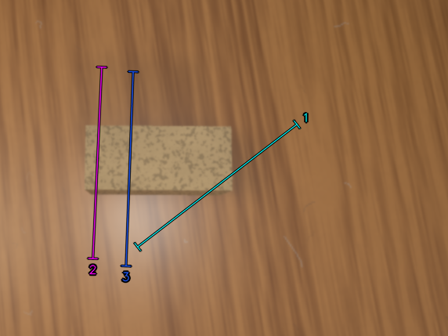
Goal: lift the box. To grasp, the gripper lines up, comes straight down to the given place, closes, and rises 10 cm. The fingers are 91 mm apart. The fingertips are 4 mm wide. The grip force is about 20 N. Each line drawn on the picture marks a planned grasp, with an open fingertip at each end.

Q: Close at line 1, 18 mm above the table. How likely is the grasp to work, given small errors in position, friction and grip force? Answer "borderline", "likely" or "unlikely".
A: unlikely
